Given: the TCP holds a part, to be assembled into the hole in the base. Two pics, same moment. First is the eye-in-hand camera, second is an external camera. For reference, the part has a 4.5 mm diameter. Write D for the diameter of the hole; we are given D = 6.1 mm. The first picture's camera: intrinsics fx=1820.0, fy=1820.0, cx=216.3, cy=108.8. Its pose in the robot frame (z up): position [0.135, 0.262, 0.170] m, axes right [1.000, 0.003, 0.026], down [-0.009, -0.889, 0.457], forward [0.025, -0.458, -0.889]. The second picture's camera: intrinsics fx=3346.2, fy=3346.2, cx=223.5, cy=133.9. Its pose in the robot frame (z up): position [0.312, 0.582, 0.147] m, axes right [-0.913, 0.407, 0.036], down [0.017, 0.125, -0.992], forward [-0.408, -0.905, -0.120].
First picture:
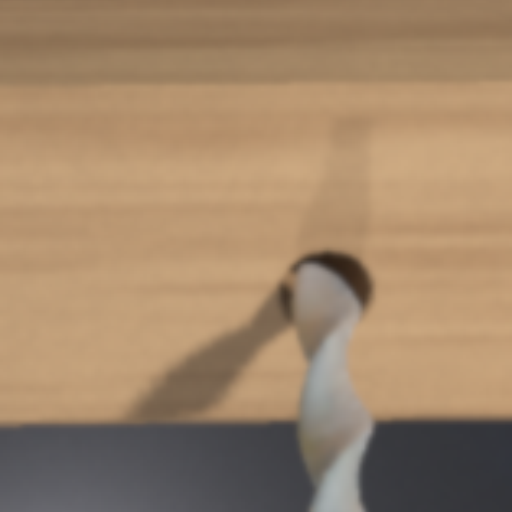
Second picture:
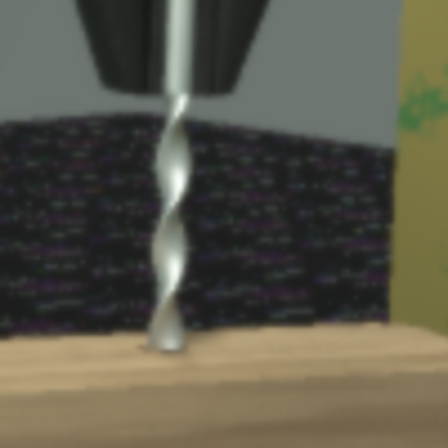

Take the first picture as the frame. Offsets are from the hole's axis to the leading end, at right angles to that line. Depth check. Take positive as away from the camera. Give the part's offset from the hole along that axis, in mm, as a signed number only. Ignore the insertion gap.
-0.8

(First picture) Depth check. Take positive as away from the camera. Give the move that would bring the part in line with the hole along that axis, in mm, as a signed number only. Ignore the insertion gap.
+0.8

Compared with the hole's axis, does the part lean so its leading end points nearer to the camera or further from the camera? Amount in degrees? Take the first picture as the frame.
nearer, 3.0°

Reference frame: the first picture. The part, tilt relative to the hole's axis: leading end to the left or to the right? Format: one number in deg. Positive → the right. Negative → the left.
+2.4

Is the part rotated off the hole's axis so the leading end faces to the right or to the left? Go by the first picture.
right
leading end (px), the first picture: (325, 284)
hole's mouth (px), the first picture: (325, 292)
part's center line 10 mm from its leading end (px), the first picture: (332, 381)
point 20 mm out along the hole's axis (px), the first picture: (353, 486)
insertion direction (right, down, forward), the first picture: [-0.03, -0.46, 0.89]
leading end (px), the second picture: (165, 347)
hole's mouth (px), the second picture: (162, 348)
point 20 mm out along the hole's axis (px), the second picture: (167, 192)
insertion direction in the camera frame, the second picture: [-0.04, 0.99, 0.12]
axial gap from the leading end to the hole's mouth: 0.2 mm
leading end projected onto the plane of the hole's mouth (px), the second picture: (165, 349)
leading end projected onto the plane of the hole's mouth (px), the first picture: (324, 282)

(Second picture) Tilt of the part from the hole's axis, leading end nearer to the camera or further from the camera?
nearer
